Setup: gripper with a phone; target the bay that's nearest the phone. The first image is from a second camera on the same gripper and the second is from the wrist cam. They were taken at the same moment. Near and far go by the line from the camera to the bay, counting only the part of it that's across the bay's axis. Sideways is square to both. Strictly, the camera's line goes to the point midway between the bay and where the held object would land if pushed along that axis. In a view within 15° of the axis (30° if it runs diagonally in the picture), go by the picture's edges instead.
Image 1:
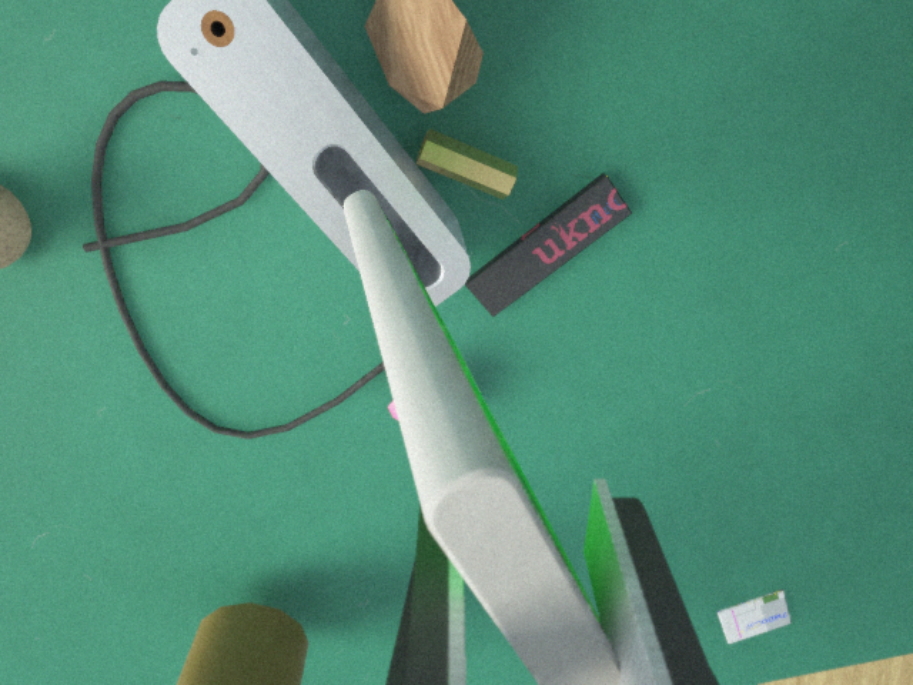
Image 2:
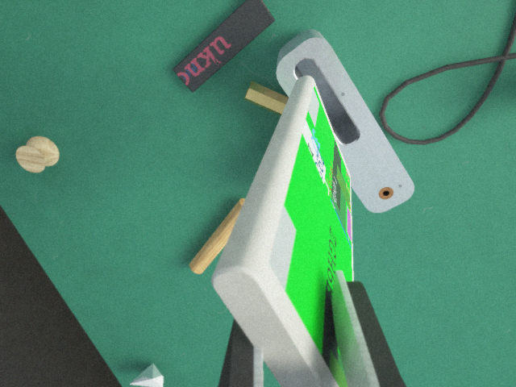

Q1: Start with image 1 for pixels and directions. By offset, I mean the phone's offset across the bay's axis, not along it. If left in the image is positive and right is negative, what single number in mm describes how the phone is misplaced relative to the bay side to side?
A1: -7.5 mm
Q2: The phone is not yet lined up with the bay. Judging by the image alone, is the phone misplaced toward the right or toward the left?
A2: Toward the right
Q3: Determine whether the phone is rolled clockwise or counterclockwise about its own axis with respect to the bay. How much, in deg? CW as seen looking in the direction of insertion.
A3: clockwise, 12°
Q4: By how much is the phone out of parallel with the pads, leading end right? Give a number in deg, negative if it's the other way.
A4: -12
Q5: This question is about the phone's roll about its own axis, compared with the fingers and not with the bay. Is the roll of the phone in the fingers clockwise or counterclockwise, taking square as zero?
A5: counterclockwise
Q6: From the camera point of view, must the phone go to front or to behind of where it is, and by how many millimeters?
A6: To front, 0.8 mm
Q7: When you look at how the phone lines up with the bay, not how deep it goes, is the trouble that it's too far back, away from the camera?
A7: Yes
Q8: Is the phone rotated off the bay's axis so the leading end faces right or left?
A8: left
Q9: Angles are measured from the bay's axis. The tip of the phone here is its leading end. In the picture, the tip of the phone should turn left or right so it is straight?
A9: right
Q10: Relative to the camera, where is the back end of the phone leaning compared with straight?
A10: Toward the camera
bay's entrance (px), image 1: [381, 221]
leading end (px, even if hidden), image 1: [404, 283]
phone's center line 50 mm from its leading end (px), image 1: [442, 369]
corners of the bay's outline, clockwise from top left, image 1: [308, 164], [336, 139], [447, 273], [420, 293]
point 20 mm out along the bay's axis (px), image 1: [379, 240]
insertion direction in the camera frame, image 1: [-0.07, -0.47, 0.88]
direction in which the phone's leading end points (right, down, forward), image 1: [-0.21, -0.43, 0.88]
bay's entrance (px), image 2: [327, 104]
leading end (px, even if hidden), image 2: [324, 133]
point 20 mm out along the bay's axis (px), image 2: [332, 114]
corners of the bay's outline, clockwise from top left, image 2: [291, 68], [309, 54], [361, 136], [343, 147]
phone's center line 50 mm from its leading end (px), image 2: [317, 191]
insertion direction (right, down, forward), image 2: [0.07, -0.51, 0.86]
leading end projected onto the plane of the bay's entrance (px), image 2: [315, 101]
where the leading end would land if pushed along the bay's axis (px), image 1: [403, 225]
